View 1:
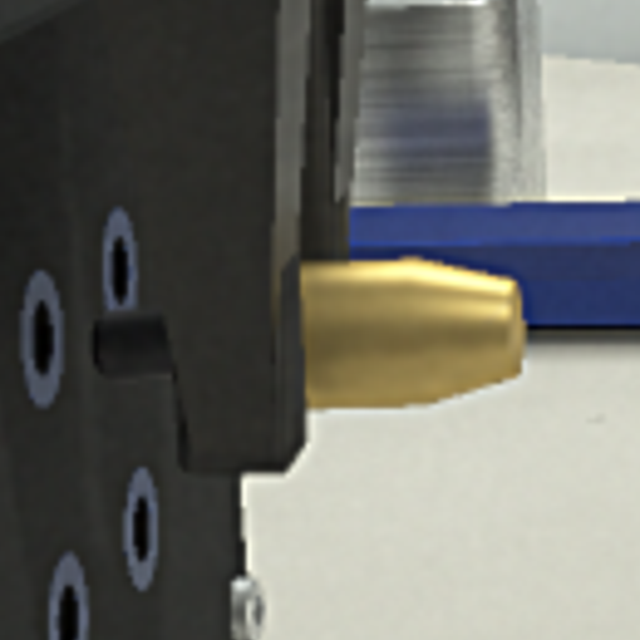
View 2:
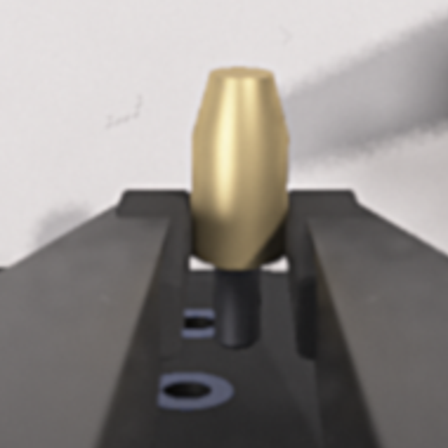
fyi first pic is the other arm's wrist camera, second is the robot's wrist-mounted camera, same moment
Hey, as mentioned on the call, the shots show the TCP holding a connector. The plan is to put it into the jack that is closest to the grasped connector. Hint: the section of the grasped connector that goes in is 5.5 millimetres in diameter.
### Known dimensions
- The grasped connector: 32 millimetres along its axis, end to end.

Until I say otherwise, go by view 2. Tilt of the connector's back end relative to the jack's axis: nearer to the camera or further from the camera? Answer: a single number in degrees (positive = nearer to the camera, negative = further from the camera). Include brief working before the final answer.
If it were straight, the connector would be seen about 69° from end-on
It's seen about 68° from end-on
Its back end leans 69 - 68 = 1° nearer to the camera, so its tip points further from the camera
Answer: 1

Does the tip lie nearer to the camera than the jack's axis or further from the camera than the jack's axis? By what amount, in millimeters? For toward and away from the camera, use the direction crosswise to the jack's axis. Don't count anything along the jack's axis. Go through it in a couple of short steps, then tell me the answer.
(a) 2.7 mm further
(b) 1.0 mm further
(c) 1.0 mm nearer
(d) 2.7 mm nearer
View 2: tip at (236, 343), jack at (187, 390)
View 1: tip at (98, 345), jack at (42, 339)
Let g be the gap along the axis, d the offset away from view 2's camera, and s the offset to the right in view 2
s ≈ 5.7 mm
In view 2 it looks 5.4 mm out along the axis: 0.92 g + 0.38 d - 0.01 s = 5.4
In view 1 it looks 0.6 mm across the axis (down is positive): 0.96 d + 0.28 s = 0.6
Solving: g = 6.4 mm, d = -1.0 mm
Answer: c

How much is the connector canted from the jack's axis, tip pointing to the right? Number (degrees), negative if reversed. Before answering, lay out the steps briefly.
Tip at (236, 343)
30 mm back along its center line: (241, 88)
If it were straight, that would be at (238, 87)
The difference has a component of 2.6 px to the right
At about 9.12 px/mm, that's 2.6 / 9.12 = 0.3 mm
Its back end leans asin(0.3 / 30) = 1° that way, so its tip points to the left
Answer: -1
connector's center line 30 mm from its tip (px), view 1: (492, 329)
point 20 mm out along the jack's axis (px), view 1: (290, 335)
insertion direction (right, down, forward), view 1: [-0.95, 0.02, 0.30]
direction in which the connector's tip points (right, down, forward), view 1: [-0.95, 0.04, 0.31]
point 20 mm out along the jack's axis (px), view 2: (186, 227)
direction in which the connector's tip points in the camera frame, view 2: [-0.02, 0.95, 0.31]
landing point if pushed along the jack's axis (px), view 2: (236, 394)
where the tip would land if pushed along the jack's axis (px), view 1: (19, 346)
